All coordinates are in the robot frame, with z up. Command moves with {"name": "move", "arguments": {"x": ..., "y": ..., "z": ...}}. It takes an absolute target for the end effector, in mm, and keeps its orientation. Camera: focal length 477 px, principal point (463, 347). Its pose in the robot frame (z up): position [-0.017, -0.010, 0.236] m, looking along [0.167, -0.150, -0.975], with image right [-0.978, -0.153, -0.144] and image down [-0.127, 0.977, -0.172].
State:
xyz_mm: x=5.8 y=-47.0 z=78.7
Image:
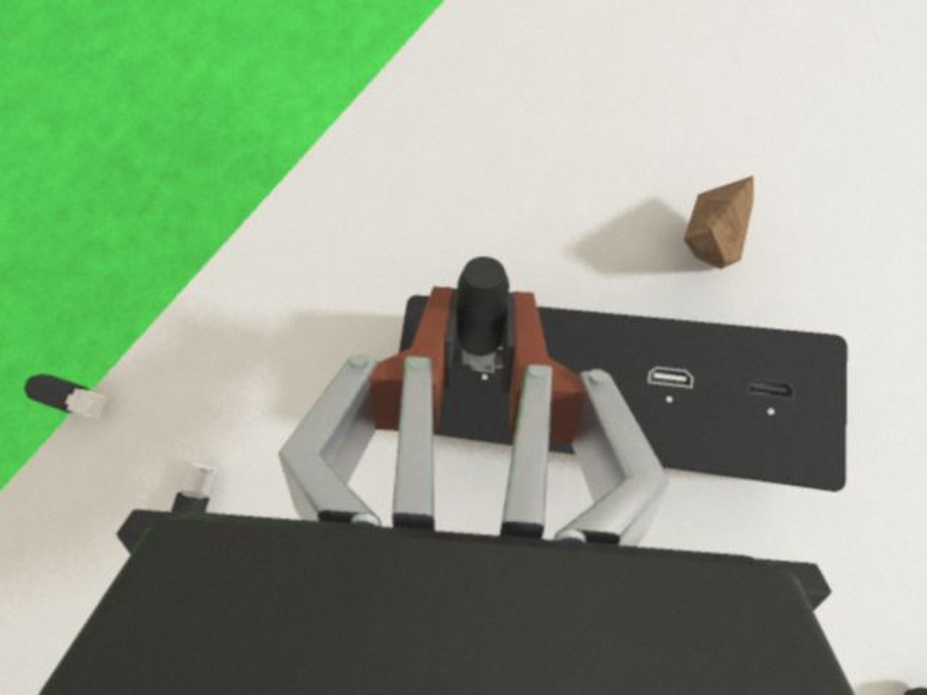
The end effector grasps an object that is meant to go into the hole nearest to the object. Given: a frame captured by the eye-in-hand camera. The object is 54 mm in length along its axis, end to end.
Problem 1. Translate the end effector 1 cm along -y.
{"name": "move", "arguments": {"x": 5.8, "y": -57.0, "z": 78.7}}
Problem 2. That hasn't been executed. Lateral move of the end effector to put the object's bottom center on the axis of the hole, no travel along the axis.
{"name": "move", "arguments": {"x": 3.6, "y": -49.3, "z": 78.7}}
